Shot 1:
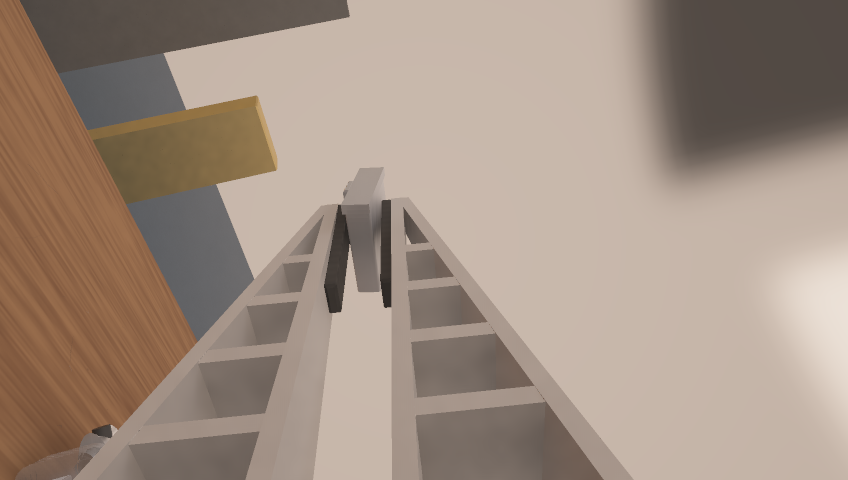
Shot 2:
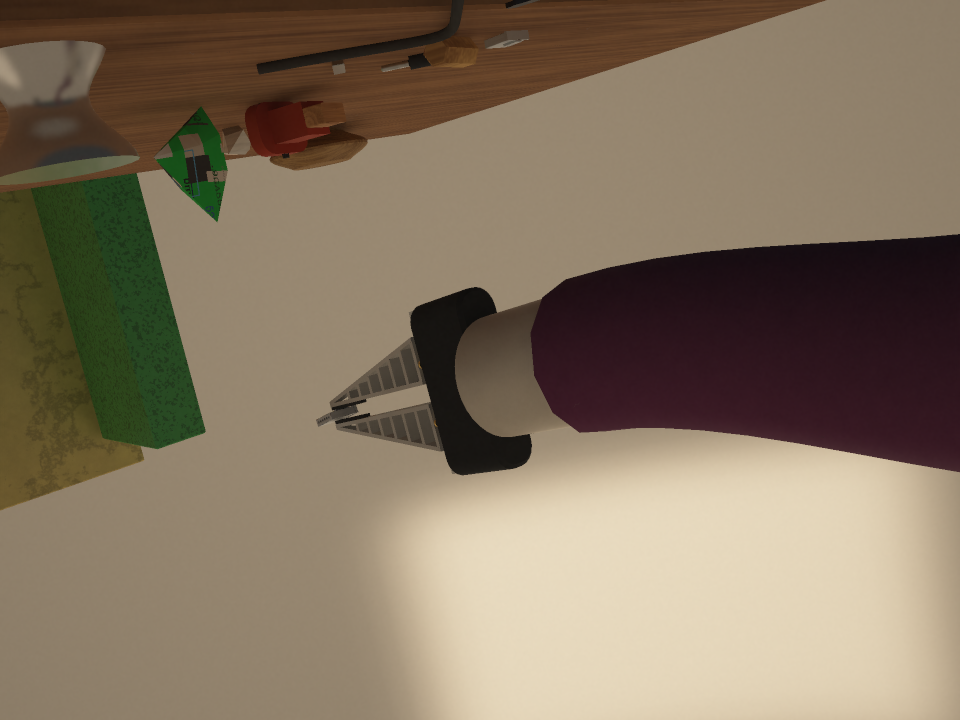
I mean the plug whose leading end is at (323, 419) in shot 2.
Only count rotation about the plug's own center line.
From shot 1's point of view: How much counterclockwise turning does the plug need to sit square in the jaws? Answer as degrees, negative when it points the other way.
8

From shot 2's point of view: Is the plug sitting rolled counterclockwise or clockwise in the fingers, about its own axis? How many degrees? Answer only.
8° counterclockwise

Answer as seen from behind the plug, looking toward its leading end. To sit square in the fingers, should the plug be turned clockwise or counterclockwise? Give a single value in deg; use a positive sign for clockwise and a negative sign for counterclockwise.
-8
